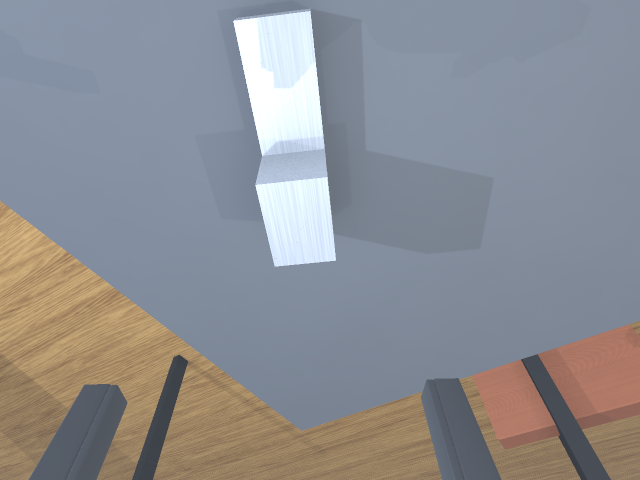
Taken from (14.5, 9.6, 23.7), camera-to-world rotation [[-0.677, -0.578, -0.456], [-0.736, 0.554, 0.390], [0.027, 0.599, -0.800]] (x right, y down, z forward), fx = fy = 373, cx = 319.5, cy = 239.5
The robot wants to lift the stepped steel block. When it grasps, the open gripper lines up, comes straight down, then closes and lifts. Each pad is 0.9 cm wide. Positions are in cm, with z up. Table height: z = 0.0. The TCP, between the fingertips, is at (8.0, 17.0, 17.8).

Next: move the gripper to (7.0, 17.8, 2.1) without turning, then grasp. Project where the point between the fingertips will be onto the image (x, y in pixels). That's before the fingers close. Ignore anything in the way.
(295, 177)

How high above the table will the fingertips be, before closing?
2.1 cm

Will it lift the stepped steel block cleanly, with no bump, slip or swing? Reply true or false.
true
